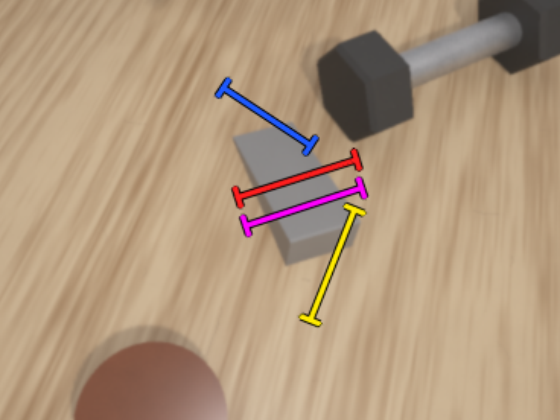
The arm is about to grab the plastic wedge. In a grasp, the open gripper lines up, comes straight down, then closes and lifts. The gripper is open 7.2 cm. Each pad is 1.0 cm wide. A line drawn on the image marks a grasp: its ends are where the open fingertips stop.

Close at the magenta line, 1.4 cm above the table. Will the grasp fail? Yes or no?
No
